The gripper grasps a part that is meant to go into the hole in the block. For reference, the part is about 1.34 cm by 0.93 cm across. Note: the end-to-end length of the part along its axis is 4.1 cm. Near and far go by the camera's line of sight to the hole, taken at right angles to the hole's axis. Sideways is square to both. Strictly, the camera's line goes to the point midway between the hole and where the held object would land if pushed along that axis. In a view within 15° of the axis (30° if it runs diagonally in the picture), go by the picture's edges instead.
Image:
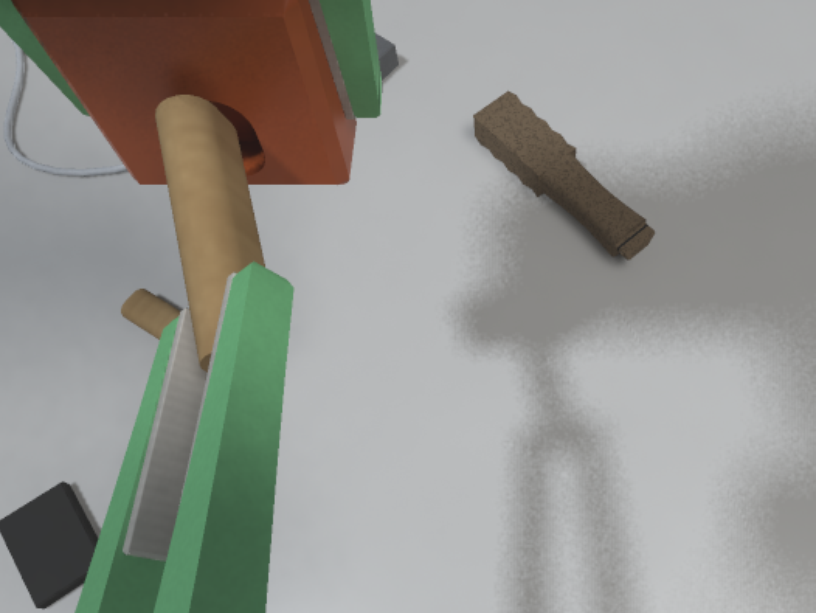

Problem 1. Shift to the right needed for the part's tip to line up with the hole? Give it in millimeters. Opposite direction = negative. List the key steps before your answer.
Leading end at (198, 126), hole at (225, 141)
Gap along the axis ≈ 2.1 mm
Pushed straight in, it lands at (200, 117)
Its miss has a component of 30.4 px to the left
Scale that way ≈ 7.11 px/mm
Offset = 30.4 / 7.11 = 4.3 mm
So: 4.3
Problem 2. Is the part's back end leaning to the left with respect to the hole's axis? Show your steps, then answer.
Leading end at (198, 126)
20 mm back along its center line: (219, 235)
If it were straight, that would be at (171, 226)
The difference has a component of 48.8 px to the right
At about 7.71 px/mm, that's 48.8 / 7.71 = 6.3 mm
Its back end leans asin(6.3 / 20) = 18° that way, so its leading end points to the left
So: No
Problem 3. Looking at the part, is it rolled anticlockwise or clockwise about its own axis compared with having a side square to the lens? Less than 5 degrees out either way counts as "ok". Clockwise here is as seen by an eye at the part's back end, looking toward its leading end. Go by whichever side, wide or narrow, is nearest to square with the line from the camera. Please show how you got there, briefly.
Across its leading end, its midline runs from (172, 138) to (223, 115)
Square to the camera, that would run from (165, 127) to (229, 126)
So it's rolled about 30° anticlockwise
So: Anticlockwise
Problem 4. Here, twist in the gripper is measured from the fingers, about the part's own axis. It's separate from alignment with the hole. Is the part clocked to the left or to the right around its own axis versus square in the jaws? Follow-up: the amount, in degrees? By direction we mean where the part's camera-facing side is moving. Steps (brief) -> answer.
Across its leading end, its midline runs from (172, 138) to (223, 115)
Square in the fingers, that would run from (183, 144) to (212, 108)
So it's rolled about 26° to the right
So: Right, 26 degrees
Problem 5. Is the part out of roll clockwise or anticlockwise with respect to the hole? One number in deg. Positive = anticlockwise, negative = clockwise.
14
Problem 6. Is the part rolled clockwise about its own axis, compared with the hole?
No
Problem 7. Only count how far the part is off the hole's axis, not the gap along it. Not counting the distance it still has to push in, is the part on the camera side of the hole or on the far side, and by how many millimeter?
On the camera side, 2.8 mm.
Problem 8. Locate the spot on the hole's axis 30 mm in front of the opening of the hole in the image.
(189, 291)
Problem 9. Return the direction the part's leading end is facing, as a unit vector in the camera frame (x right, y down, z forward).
[-0.28, -0.93, 0.24]
